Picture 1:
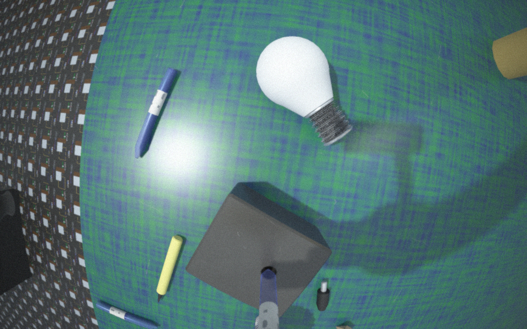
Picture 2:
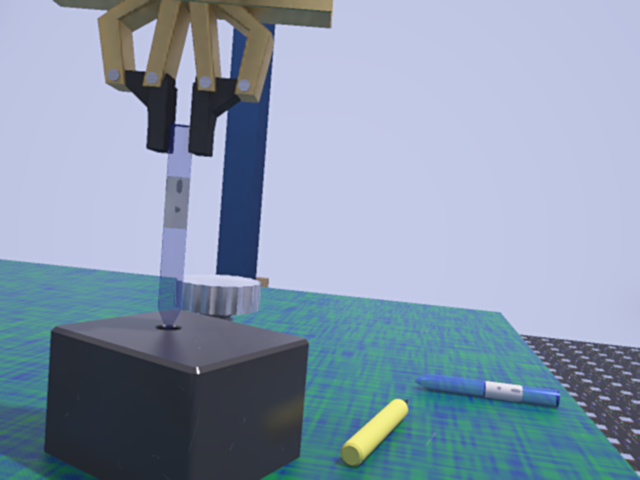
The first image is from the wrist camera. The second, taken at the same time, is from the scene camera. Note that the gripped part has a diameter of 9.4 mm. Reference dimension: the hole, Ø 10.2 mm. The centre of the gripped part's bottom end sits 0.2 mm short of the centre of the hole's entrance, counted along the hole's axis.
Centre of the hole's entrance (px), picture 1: [268, 273]
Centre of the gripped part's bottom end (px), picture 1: [268, 270]
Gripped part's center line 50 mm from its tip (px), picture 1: [268, 319]
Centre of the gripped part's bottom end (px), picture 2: [168, 328]
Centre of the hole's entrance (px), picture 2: [168, 327]
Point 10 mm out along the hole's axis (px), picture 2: [170, 303]
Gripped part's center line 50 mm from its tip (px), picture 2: [176, 207]
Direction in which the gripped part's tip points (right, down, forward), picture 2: [-0.08, 1.00, 0.05]
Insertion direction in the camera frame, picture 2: [-0.08, 1.00, 0.05]
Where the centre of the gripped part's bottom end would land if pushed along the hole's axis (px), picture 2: [168, 328]
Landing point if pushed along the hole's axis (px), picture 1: [268, 270]
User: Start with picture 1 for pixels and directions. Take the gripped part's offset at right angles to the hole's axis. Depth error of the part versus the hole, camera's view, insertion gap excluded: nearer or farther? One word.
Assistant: nearer
